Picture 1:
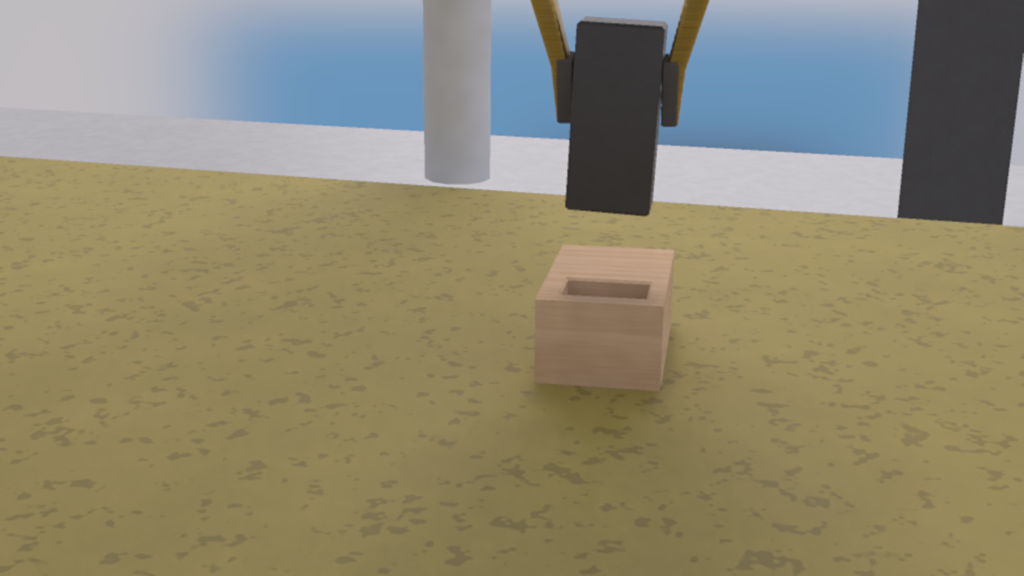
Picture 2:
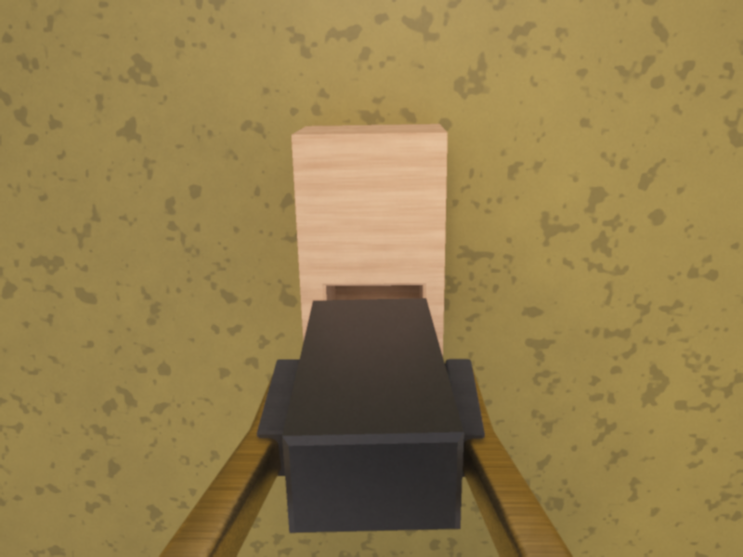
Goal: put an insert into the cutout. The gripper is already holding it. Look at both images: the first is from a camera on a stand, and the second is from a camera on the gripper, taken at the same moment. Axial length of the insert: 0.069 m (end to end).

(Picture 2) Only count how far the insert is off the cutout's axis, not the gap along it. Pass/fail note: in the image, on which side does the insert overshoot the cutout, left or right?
Left
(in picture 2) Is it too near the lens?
Yes
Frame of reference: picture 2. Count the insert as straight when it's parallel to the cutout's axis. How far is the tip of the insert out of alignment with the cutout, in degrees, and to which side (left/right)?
3 degrees, left
